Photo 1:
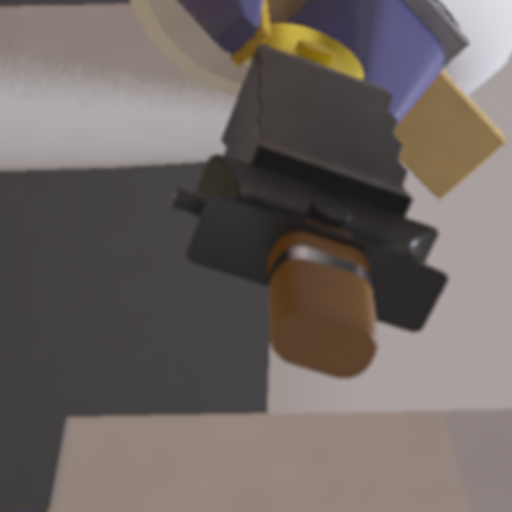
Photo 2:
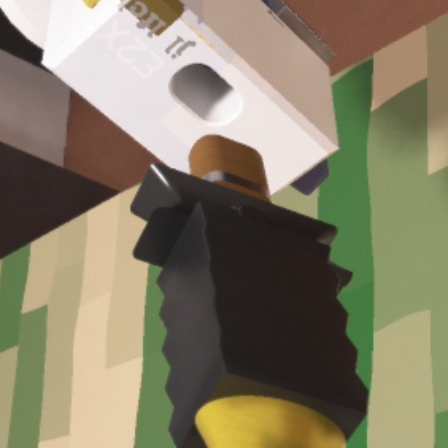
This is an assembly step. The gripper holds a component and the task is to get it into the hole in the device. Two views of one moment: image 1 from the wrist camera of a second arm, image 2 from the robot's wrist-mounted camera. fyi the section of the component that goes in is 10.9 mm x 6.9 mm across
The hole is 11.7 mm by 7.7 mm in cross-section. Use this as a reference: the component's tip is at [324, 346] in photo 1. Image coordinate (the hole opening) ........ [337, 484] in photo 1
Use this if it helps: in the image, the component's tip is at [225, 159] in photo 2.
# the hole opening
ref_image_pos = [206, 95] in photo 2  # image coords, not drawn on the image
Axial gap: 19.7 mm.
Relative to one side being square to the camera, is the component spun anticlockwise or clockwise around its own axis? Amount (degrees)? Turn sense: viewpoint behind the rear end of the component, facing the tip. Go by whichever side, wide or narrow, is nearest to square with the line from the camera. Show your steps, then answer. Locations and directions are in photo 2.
Across its tip, its midline runs from [193, 147] to [257, 170]
Square to the camera, that would run from [190, 165] to [260, 153]
So it's rolled about 34° clockwise
Answer: clockwise, 34°
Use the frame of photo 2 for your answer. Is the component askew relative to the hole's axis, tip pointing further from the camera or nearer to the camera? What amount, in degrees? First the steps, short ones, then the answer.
Tip at [225, 159]
50 mm back along its center line: [265, 395]
If it were straight, that would be at [230, 426]
The difference has a component of 27.4 px nearer to the camera
At about 5.63 px/mm, that's 27.4 / 5.63 = 4.9 mm
Its rear end leans asin(4.9 / 50) = 6° that way, so its tip points further from the camera
Answer: further, 6°
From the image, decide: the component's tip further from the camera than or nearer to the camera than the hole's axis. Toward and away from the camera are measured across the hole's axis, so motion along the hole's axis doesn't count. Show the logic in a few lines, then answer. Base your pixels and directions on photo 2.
Photo 2: tip at [225, 159], hole at [206, 95]
Photo 1: tip at [324, 346], hole at [337, 484]
Let g be the gap along the axis, d the offset away from photo 2's camera, and s the offset to the right in photo 2
s ≈ 2.8 mm
In photo 2 it looks 8.9 mm out along the axis: 0.57 g + 0.82 d - 0.01 s = 8.9
In photo 1 it looks 13.8 mm out along the axis: 0.53 g - 0.5 d + 0.68 s = 13.8
Solving: g = 19.8 mm, d = -2.8 mm
Answer: nearer
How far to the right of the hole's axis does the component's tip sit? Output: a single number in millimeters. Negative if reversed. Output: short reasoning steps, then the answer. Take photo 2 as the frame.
Tip at [225, 159], hole at [206, 95]
Gap along the axis ≈ 19.7 mm
Pushed straight in, it lands at [224, 80]
Its miss has a component of 17.9 px to the right
Scale that way ≈ 6.4 px/mm
Offset = 17.9 / 6.4 = 2.8 mm
Answer: 2.8
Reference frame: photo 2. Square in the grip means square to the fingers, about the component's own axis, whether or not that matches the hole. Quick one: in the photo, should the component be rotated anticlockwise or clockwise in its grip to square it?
It should be rotated anticlockwise in its grip.
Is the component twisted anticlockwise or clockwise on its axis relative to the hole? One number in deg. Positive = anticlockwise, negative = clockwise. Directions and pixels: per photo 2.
21
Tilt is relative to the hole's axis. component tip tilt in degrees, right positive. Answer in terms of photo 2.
-5
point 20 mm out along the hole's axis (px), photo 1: [323, 379]
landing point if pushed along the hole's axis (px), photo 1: [338, 446]
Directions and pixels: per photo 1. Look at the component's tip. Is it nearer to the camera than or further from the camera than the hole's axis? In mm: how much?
nearer, 3.9 mm
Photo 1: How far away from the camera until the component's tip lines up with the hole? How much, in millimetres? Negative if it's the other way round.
3.9
